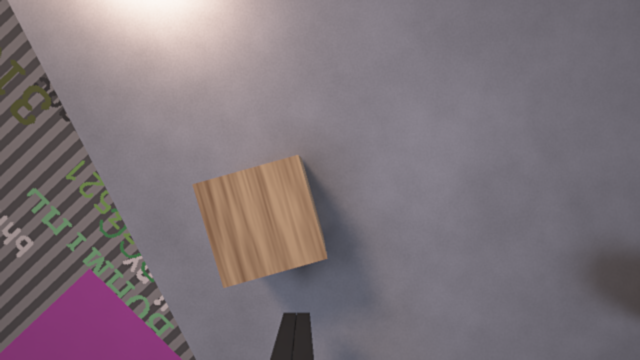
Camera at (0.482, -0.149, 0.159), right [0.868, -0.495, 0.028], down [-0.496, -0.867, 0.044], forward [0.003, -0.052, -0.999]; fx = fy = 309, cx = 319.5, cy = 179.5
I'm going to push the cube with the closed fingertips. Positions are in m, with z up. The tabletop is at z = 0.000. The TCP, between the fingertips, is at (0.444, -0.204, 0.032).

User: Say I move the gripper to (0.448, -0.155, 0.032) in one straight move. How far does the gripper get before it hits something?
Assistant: About 0.021 m

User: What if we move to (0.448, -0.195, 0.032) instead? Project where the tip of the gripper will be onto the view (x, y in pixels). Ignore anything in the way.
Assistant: (294, 301)

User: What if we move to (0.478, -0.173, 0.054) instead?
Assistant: (335, 230)

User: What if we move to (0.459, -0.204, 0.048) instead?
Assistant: (329, 326)
